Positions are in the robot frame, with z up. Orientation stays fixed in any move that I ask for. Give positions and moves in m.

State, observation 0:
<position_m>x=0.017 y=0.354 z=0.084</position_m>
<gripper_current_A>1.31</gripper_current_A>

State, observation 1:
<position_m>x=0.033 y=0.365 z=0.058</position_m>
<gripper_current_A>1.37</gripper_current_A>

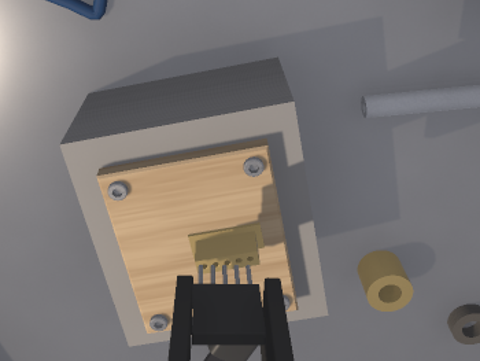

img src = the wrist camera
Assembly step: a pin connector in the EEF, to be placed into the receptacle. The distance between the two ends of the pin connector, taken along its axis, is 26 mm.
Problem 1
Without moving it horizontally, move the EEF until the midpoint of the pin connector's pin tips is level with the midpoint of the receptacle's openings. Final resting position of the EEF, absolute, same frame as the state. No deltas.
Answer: x=0.033 y=0.365 z=0.056
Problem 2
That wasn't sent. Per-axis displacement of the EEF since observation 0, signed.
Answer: x=0.016 y=0.011 z=-0.026
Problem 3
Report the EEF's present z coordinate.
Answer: 0.058
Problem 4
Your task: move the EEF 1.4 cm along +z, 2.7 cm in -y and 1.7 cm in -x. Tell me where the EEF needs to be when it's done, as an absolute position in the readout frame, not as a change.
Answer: x=0.016 y=0.338 z=0.072
